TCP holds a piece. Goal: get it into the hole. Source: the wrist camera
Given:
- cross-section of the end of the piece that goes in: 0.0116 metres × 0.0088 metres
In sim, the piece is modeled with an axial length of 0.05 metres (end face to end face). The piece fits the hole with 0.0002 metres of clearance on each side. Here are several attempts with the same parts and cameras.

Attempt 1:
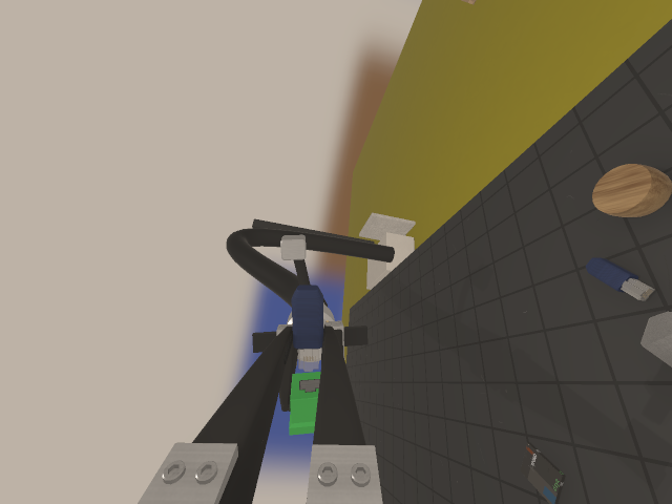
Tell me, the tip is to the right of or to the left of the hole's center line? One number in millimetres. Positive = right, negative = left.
0
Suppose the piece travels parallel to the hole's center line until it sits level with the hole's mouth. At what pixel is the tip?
x=309, y=379
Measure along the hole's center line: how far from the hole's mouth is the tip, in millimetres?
10 mm

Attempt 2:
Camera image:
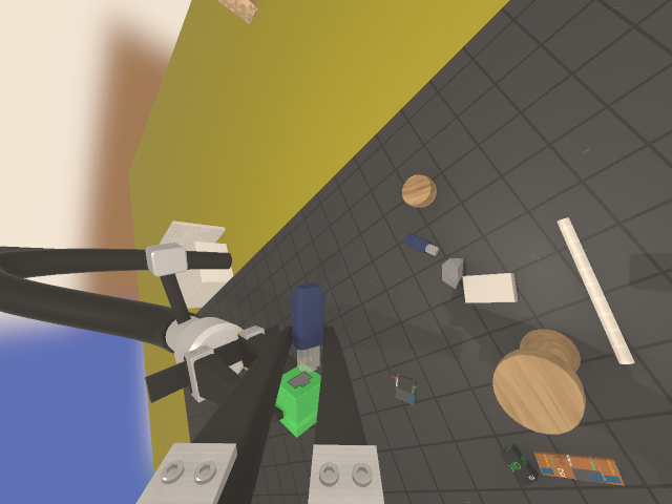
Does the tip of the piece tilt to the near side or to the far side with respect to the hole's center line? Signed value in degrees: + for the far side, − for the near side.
-2
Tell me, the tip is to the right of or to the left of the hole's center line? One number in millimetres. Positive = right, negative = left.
5
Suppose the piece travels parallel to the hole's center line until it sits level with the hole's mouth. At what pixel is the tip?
x=308, y=374
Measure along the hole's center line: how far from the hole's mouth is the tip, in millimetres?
6 mm
